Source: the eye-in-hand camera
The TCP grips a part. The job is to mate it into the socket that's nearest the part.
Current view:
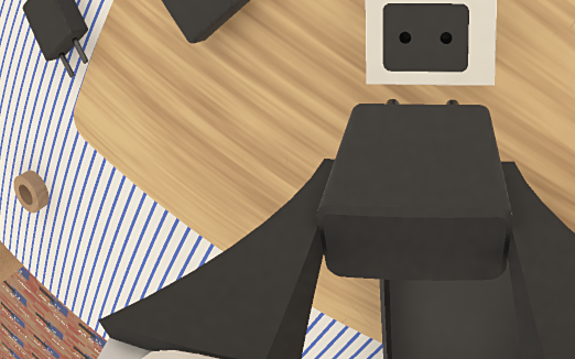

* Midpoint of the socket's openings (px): x=425, y=37
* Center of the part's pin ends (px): x=422, y=104
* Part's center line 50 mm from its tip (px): x=416, y=204
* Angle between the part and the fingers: 0.0°
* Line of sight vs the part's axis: 27.0°
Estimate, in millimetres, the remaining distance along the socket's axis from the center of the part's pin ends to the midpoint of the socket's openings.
Can't tell exactly when looking along the axis: about 52 to 75 mm. A look from the side would settle it.
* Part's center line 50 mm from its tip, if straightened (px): x=414, y=167
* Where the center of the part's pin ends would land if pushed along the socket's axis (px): x=427, y=63
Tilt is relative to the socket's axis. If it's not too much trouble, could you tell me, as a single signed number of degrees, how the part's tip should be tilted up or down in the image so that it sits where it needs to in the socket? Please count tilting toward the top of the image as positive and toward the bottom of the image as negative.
-11.0°
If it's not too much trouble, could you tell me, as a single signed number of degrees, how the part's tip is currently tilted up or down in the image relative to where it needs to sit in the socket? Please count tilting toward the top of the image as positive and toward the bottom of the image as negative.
+11.0°
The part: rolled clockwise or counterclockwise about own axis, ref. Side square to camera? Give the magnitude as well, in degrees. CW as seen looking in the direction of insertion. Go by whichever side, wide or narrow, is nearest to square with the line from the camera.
Counterclockwise, 3.2°
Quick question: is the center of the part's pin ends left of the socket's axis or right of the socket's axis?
Right
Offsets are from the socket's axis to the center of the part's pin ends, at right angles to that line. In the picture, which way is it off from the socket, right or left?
right
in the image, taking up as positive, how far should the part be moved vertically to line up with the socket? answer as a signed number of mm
+12.2 mm
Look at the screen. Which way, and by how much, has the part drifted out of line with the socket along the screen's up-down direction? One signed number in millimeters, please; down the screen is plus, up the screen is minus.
+12.2 mm
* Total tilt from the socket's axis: 11.1°
